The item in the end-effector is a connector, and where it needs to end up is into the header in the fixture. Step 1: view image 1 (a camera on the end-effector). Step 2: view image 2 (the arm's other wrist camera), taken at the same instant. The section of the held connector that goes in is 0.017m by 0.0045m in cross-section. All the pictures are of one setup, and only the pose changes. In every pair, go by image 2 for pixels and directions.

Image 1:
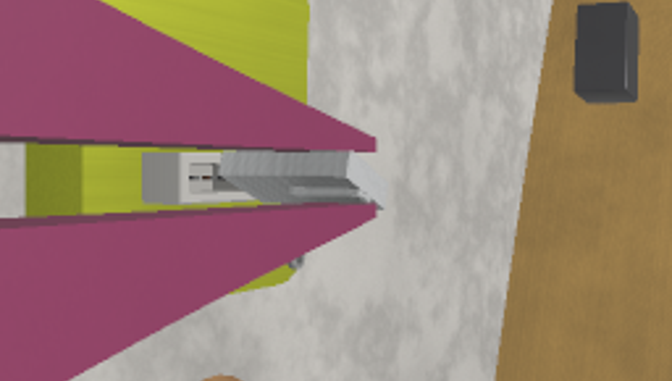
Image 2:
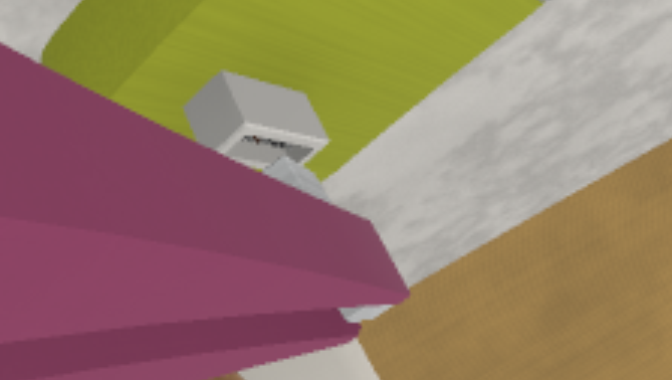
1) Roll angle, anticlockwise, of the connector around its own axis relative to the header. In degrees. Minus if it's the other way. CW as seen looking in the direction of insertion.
-19

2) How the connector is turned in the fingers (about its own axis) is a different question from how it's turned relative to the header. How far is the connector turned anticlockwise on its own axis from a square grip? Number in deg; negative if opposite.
-19

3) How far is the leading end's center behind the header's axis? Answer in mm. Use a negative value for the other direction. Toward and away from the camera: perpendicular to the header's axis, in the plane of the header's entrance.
1.9
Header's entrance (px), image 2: (271, 151)

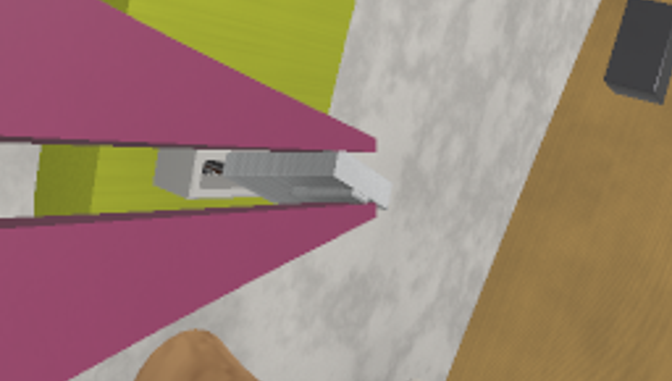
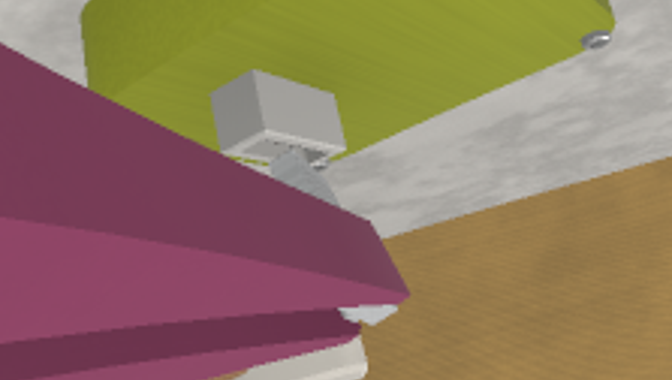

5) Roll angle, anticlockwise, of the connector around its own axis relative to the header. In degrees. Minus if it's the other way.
-19

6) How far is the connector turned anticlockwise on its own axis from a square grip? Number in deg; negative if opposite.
-19

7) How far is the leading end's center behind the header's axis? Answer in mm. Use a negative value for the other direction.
1.7
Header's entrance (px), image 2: (286, 152)
